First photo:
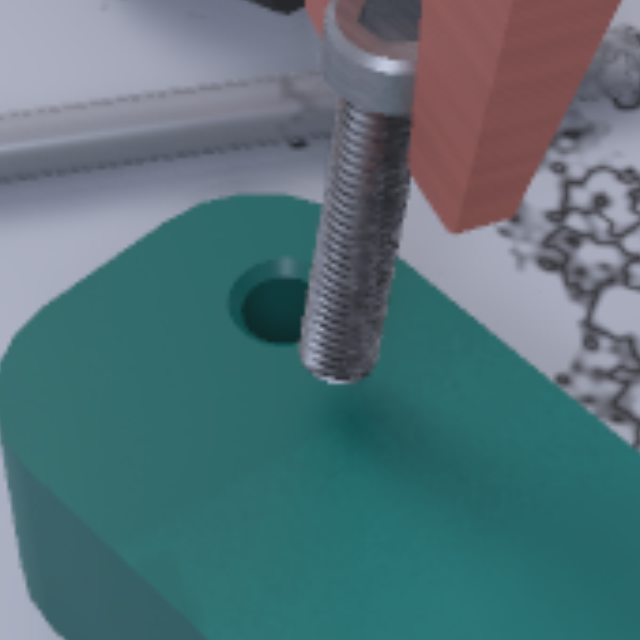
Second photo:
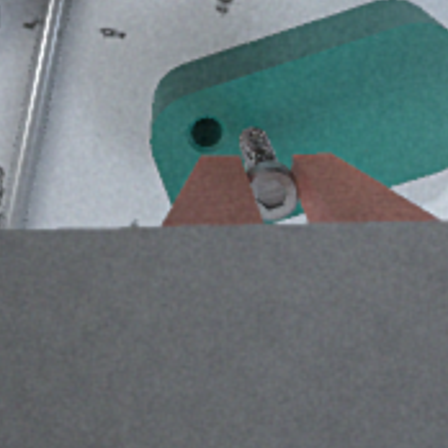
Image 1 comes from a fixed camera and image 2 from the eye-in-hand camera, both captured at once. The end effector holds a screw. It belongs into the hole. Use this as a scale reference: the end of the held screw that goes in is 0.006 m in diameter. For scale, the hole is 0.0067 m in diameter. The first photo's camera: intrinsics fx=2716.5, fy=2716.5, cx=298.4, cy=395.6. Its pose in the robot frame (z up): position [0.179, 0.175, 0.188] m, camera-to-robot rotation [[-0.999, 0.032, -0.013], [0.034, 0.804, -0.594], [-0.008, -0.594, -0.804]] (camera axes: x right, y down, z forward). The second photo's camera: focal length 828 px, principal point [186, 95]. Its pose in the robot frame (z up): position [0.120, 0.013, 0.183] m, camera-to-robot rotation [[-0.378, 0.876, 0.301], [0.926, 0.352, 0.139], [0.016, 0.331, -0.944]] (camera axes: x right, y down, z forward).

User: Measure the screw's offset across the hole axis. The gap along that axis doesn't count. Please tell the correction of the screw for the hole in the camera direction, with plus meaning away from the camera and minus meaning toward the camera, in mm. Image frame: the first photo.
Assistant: +8.5 mm

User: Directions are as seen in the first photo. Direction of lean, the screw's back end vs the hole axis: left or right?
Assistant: right

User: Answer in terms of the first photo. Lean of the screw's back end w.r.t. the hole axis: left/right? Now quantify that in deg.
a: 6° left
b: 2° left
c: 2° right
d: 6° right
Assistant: d

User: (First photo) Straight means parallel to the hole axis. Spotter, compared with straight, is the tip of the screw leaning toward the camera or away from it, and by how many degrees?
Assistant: Toward the camera, 3°

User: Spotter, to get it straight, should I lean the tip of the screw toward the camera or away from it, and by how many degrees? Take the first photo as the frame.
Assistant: Away from the camera, 3°
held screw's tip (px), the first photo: [337, 356]
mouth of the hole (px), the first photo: [284, 302]
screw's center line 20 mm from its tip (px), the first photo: [370, 168]
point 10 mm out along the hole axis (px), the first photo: [282, 218]
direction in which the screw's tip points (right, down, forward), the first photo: [-0.10, 0.63, 0.77]
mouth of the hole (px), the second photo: [207, 134]
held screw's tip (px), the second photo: [253, 140]
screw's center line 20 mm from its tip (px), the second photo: [263, 169]
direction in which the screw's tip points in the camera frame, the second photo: [-0.01, -0.21, 0.98]
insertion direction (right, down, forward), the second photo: [-0.02, -0.33, 0.94]
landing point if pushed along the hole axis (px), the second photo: [251, 132]
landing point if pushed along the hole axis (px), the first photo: [337, 389]
